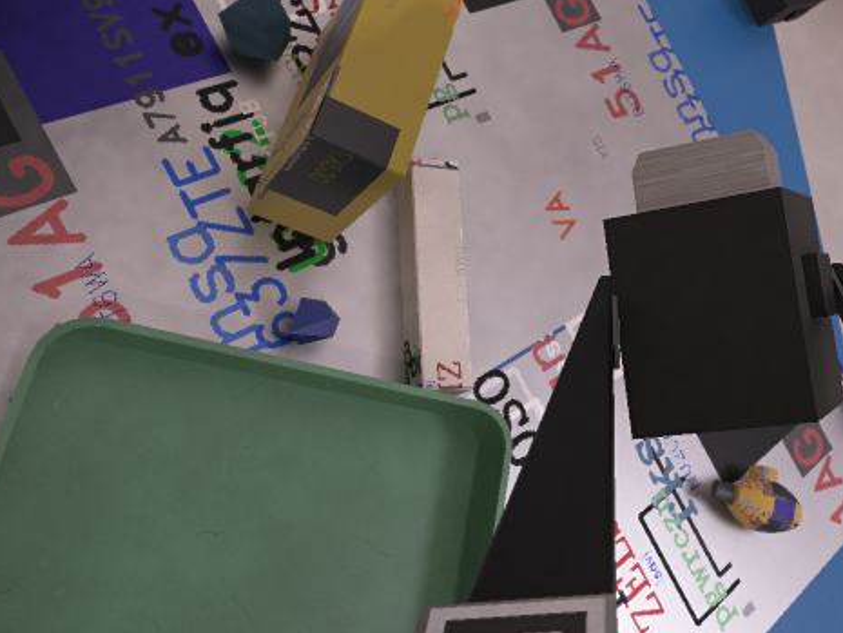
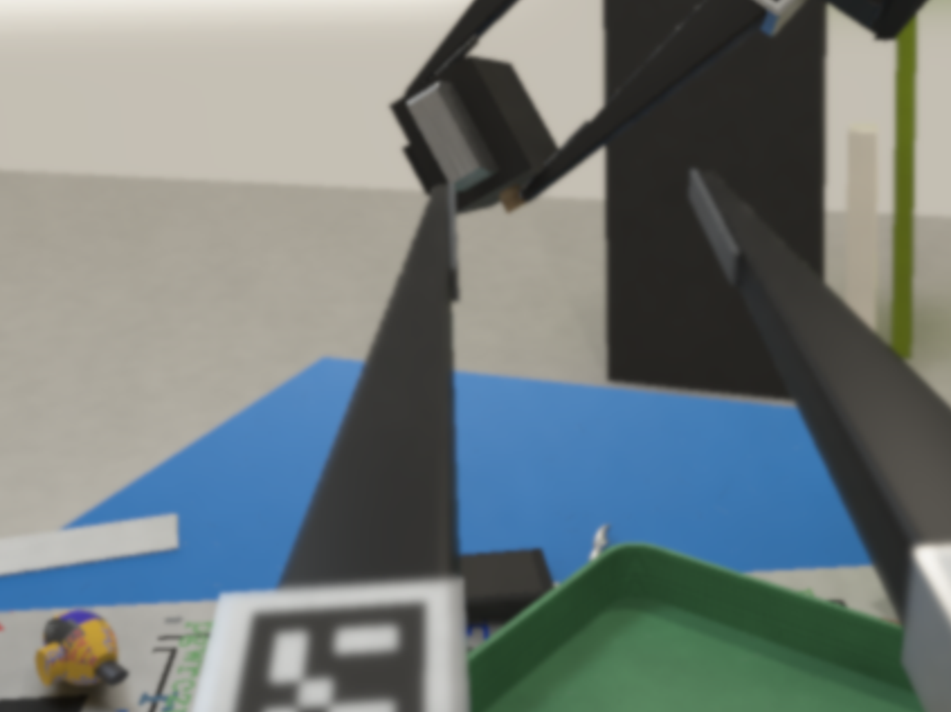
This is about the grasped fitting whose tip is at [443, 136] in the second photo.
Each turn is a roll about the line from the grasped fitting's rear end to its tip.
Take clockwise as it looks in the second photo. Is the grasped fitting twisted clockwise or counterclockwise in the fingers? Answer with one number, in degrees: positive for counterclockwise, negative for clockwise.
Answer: -23

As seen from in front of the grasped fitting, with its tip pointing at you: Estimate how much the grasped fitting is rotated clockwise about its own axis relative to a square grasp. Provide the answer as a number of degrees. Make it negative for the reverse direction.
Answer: 23
